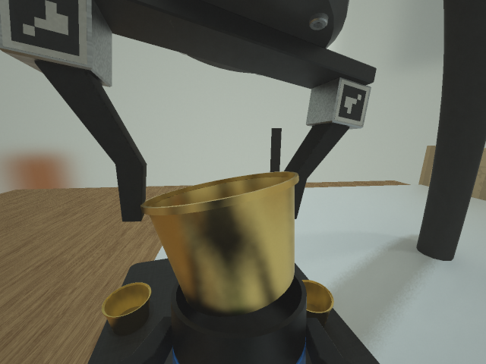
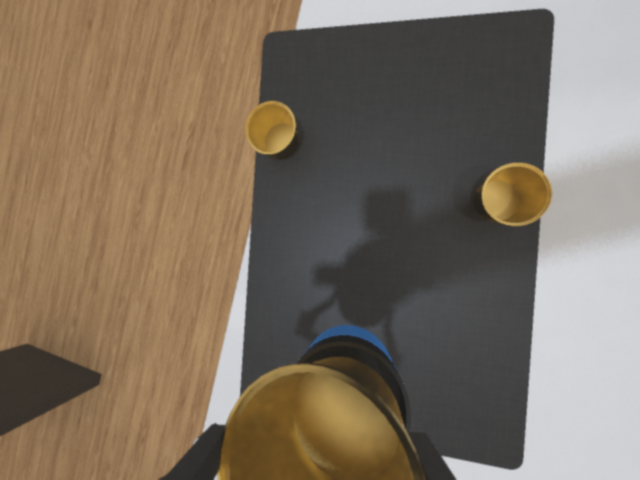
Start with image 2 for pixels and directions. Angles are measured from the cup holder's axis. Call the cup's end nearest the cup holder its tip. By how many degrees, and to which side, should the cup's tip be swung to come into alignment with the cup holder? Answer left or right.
11 degrees, left
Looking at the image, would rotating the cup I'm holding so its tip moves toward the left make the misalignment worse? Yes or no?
No
